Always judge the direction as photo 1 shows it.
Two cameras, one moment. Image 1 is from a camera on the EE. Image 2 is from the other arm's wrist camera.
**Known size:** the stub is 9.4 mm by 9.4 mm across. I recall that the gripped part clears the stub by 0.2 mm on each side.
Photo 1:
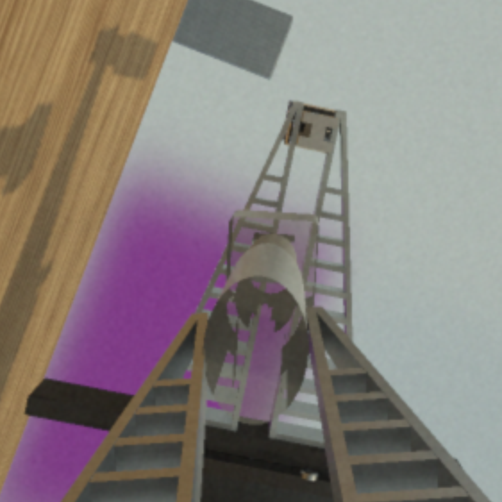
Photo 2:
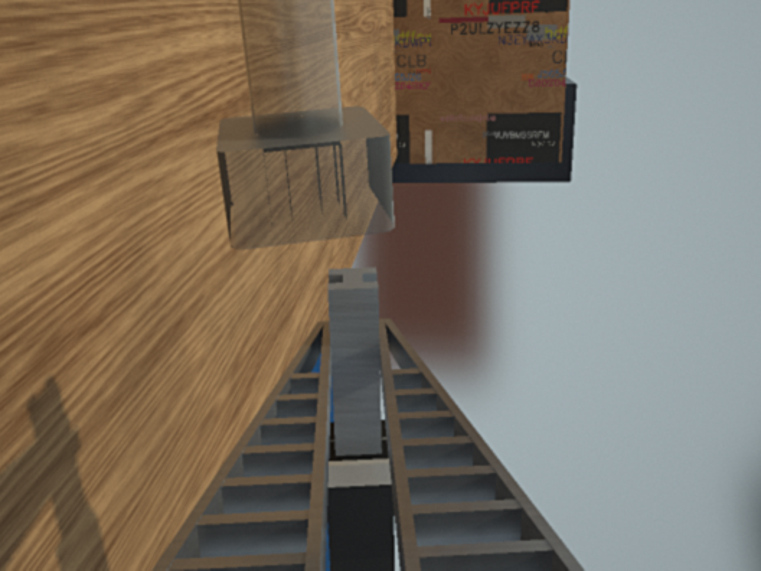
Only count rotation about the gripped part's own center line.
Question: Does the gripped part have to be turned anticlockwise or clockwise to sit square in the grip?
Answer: anticlockwise
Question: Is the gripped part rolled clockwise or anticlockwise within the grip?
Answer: clockwise
